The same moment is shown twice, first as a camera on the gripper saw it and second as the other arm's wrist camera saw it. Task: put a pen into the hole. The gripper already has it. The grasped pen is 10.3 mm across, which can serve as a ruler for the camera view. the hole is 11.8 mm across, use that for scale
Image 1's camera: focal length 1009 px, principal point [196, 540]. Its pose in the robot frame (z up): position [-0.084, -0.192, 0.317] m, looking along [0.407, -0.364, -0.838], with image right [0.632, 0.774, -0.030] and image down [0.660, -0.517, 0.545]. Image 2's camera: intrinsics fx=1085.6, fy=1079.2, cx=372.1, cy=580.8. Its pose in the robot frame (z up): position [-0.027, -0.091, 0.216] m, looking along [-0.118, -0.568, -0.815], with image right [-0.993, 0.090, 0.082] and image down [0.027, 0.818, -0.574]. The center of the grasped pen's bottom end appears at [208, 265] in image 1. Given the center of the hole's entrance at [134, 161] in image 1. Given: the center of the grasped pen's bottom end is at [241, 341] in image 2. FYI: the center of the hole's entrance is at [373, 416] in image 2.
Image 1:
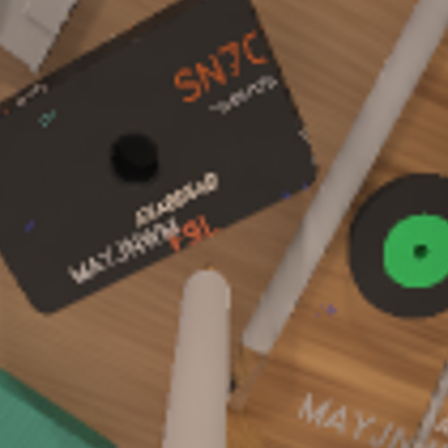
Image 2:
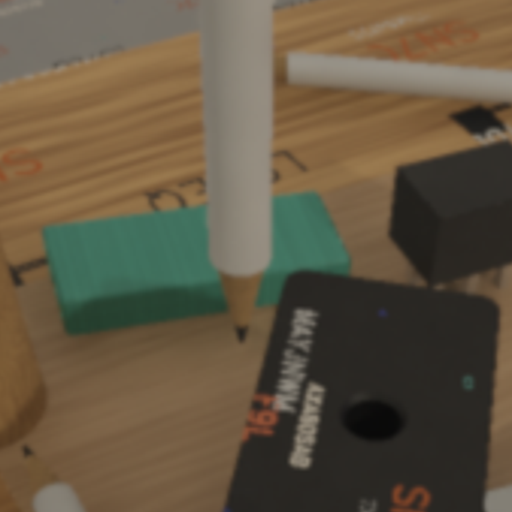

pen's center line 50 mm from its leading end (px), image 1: [202, 343]
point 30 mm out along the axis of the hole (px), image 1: [124, 191]
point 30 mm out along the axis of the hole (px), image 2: [387, 303]
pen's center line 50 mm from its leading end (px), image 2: [237, 85]
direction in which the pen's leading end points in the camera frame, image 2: [-0.09, 0.58, 0.81]
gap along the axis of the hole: 23.4 mm
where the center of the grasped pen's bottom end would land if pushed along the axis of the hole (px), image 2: [243, 427]
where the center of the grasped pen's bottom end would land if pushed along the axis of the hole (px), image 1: [210, 237]
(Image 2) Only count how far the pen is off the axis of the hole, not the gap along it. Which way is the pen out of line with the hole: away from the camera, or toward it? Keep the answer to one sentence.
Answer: It is out of line toward the camera.
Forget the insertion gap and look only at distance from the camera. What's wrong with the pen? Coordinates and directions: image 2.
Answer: Too close to the camera.
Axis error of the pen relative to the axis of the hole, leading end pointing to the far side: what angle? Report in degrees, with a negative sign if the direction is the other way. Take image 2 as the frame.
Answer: 0
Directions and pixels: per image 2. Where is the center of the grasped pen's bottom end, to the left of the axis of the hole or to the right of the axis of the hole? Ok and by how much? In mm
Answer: left, 26.4 mm
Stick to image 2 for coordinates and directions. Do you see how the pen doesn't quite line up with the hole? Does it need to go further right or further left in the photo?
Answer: It needs to go further right.
